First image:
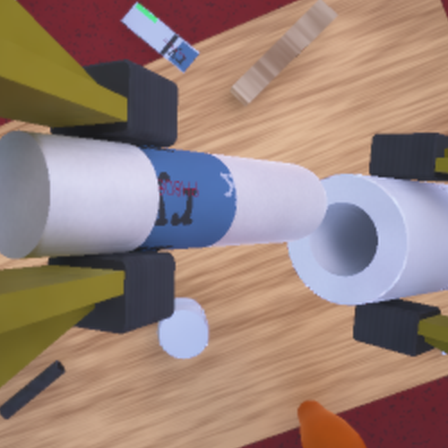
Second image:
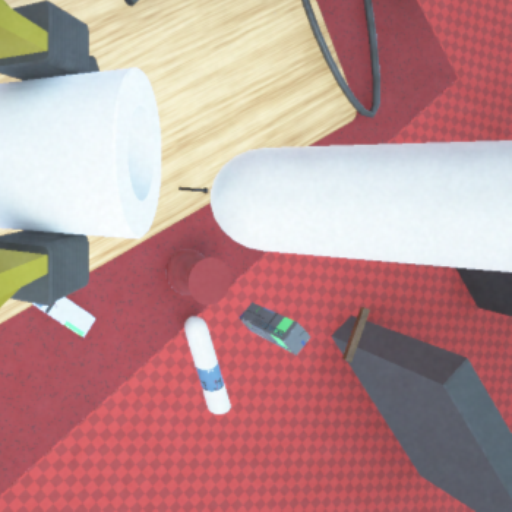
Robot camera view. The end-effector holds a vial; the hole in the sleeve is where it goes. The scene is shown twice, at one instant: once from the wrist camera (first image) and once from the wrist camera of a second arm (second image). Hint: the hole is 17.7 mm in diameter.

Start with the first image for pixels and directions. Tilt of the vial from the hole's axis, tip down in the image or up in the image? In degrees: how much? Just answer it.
Up, 1 degree

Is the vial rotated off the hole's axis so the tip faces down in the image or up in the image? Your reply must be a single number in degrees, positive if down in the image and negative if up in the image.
-1

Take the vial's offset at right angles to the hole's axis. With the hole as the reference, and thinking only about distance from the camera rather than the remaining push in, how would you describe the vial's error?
Further from the camera than the target

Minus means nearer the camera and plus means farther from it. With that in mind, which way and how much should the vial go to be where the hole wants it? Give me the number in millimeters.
-2.0 mm

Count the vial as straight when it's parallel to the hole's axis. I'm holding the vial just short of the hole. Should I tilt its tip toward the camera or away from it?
Toward the camera.

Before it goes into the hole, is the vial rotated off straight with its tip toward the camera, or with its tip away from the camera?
It's rotated with its tip away from the camera.
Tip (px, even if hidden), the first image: (304, 203)
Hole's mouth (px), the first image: (341, 239)
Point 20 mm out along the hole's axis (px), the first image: (290, 240)
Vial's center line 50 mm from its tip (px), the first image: (152, 198)
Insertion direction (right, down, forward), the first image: [0.80, 0.02, 0.60]
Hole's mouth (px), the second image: (142, 153)
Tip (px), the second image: (212, 197)
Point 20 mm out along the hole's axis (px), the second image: (262, 150)
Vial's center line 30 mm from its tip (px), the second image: (436, 203)
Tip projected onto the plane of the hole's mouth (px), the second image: (146, 195)
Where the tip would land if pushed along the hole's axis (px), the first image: (333, 204)
